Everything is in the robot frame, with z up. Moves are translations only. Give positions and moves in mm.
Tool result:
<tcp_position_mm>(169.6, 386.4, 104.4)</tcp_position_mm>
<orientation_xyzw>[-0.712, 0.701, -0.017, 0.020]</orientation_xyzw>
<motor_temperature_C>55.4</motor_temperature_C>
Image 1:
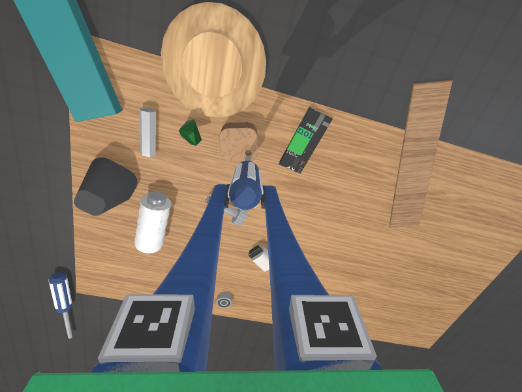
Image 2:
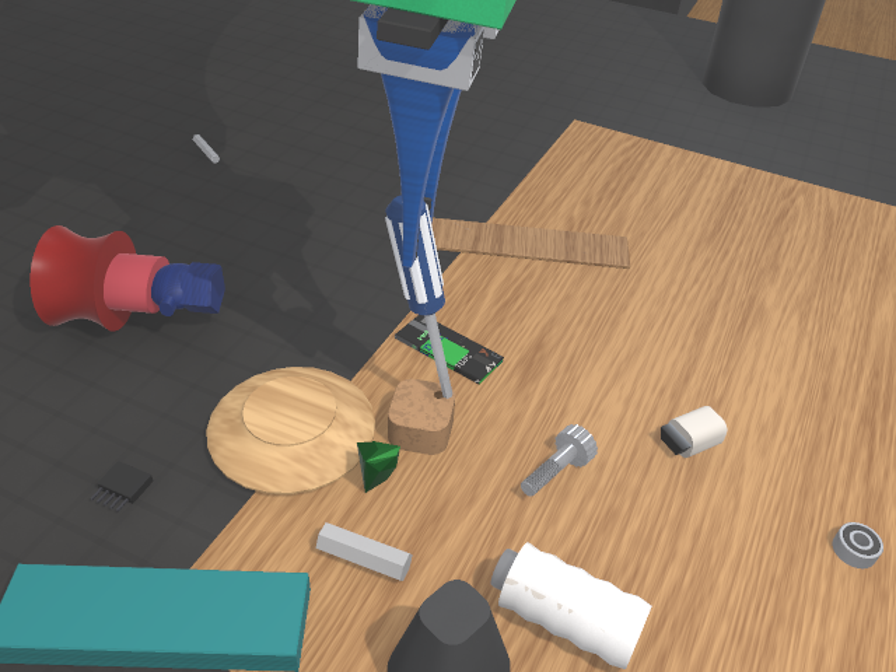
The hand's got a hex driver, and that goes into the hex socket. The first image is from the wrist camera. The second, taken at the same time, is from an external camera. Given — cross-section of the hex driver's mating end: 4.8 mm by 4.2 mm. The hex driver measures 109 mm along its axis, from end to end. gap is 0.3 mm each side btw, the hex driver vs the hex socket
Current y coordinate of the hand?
386.4 mm

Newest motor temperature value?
55.4 C
